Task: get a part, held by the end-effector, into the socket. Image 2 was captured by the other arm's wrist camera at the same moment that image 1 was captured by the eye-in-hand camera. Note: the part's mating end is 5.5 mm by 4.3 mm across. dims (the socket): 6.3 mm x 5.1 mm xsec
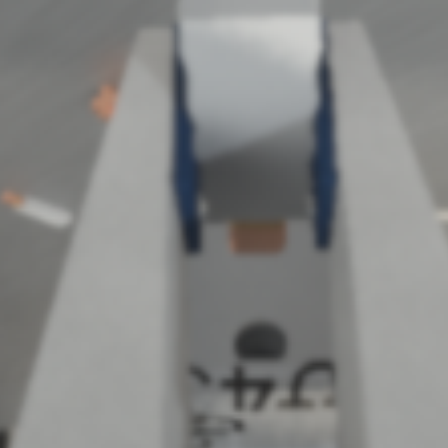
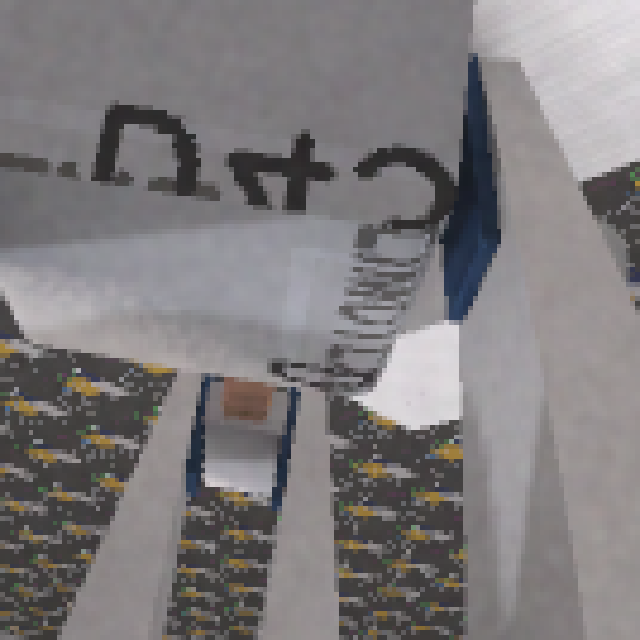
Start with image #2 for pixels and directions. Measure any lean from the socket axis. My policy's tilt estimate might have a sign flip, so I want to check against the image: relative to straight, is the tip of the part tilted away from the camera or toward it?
The tip is tilted away from the camera.
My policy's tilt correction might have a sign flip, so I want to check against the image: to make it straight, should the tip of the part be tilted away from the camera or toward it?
The tip should be tilted toward the camera.
